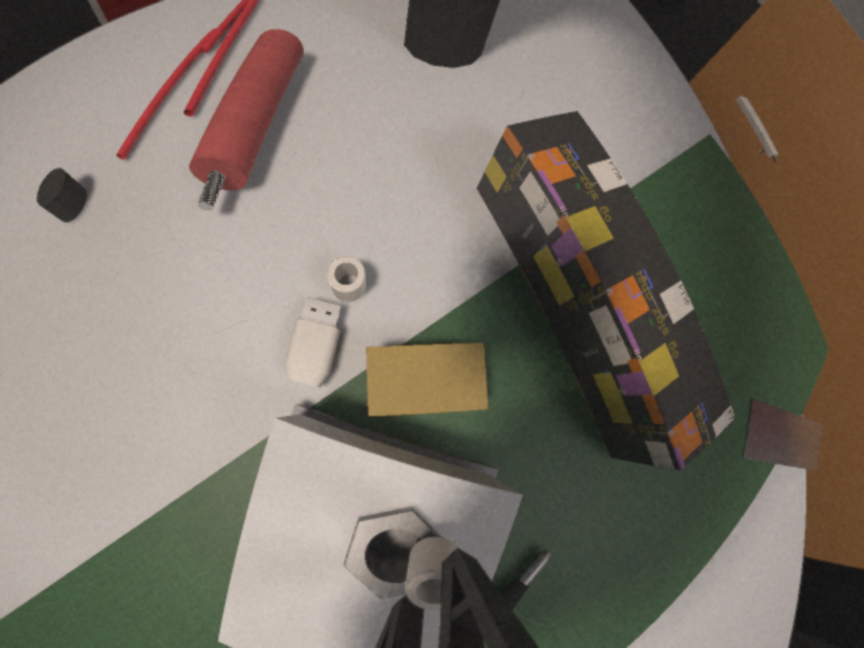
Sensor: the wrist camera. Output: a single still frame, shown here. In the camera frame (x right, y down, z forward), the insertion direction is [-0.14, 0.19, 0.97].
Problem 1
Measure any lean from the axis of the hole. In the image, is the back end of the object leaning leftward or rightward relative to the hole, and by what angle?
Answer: Leftward, 13°
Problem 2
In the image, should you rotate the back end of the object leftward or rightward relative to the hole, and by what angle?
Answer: Rightward, 13°
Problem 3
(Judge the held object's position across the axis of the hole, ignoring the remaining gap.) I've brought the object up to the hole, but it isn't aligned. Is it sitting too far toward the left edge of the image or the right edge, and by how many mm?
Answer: The right edge, 11 mm
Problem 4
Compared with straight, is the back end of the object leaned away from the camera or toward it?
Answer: Away from the camera
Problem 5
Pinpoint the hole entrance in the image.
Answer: (395, 556)
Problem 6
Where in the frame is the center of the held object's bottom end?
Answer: (436, 557)
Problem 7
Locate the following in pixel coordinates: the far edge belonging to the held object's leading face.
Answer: (442, 575)
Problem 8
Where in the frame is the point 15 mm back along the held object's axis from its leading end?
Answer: (434, 591)
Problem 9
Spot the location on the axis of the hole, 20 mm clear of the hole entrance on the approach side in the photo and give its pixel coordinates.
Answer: (400, 587)
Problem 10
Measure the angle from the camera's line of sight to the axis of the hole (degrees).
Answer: 23°
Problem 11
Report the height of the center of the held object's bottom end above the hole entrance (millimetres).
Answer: 4 mm
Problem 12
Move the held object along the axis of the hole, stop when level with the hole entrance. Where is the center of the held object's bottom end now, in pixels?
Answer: (434, 552)
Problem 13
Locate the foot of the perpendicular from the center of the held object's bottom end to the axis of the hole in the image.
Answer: (396, 562)
